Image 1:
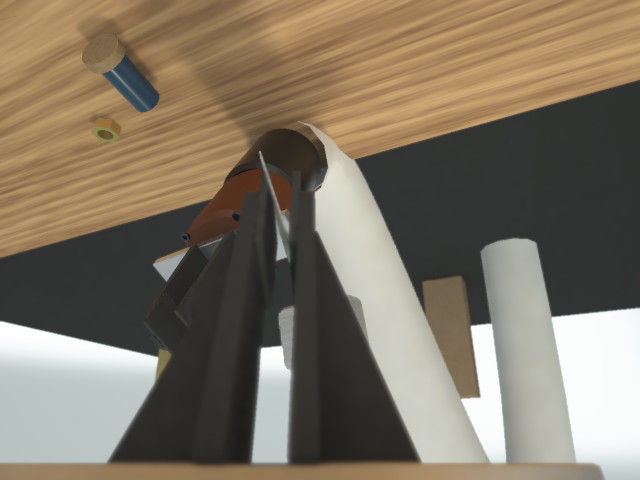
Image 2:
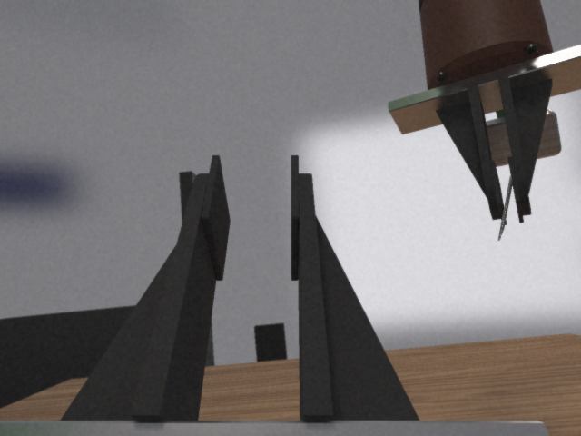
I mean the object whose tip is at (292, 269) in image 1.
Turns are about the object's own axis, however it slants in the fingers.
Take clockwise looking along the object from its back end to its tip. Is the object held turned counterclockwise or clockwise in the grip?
counterclockwise
